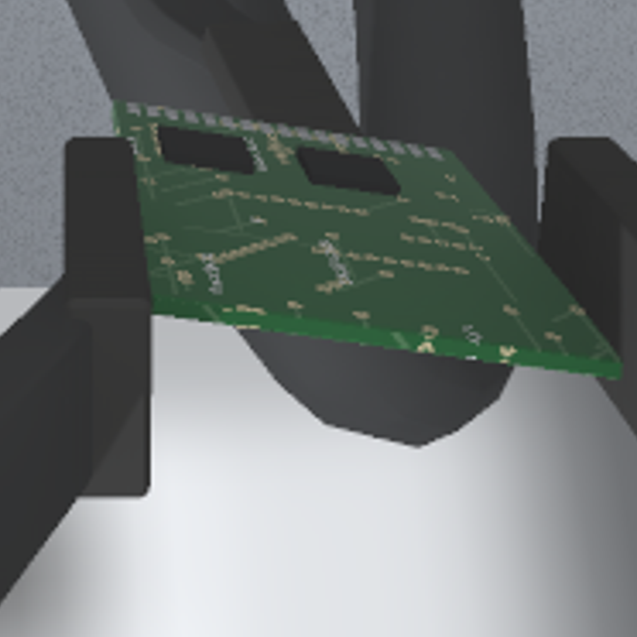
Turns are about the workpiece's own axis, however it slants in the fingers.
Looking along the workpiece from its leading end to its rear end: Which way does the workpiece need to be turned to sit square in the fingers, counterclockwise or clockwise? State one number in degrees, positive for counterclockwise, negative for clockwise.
-9
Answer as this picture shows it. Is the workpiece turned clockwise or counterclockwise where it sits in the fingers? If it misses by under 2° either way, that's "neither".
Clockwise
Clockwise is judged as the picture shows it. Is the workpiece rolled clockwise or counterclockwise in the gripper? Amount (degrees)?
Clockwise, 9°
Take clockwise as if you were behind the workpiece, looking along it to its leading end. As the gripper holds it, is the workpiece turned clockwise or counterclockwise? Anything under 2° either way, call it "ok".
Clockwise
